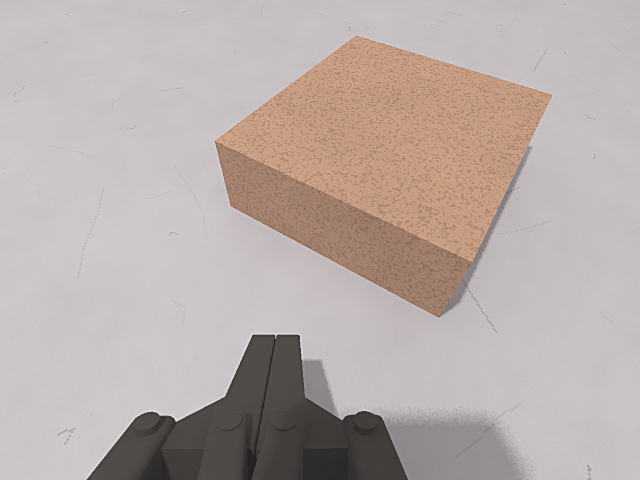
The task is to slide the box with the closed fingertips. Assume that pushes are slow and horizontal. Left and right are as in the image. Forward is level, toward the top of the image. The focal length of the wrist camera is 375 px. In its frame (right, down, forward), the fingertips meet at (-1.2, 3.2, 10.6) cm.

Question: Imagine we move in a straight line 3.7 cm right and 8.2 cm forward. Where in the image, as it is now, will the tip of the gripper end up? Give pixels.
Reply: (378, 162)

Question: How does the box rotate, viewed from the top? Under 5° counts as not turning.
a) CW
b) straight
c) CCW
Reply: b

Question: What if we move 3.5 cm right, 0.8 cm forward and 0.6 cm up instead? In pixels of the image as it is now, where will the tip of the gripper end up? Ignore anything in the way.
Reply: (400, 318)

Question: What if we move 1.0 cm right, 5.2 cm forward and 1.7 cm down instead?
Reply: (312, 241)

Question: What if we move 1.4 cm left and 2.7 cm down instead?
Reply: (241, 381)

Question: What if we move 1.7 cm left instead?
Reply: (217, 351)

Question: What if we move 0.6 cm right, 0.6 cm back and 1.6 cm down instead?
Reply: (299, 392)
